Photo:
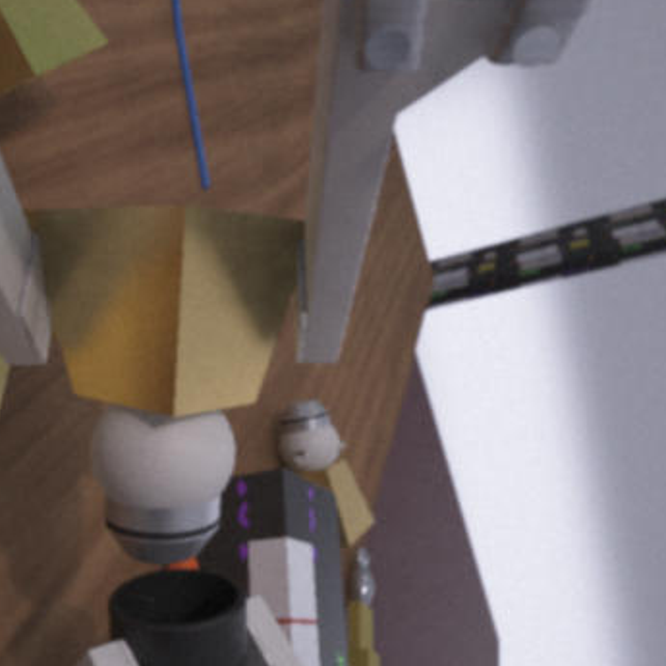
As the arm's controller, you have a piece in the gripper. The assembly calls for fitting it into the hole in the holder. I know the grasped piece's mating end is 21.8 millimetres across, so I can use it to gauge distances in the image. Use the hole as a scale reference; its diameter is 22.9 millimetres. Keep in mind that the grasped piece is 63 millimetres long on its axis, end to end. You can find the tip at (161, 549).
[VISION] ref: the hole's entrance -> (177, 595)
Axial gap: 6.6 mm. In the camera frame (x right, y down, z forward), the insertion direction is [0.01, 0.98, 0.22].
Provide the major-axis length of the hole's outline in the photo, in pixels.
122 px
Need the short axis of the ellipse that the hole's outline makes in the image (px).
54 px
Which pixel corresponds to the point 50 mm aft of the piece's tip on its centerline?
(166, 289)
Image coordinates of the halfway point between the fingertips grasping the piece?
(173, 322)
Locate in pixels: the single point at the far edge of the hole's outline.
(176, 570)
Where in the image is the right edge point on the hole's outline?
(238, 591)
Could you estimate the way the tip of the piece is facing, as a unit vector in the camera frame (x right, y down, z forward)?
[-0.04, 0.98, 0.21]
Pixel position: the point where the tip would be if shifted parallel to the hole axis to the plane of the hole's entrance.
(163, 581)
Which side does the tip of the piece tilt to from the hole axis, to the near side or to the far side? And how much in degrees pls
0.0°
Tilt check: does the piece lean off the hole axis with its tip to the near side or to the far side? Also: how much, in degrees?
0.0°
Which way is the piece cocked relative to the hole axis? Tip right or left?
Left
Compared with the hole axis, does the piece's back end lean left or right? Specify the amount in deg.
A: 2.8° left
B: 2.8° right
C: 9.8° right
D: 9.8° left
B
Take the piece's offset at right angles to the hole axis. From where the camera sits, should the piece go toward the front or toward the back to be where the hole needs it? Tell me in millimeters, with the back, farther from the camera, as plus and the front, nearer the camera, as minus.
-6.7 mm
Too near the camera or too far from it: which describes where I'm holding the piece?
Too far from it.
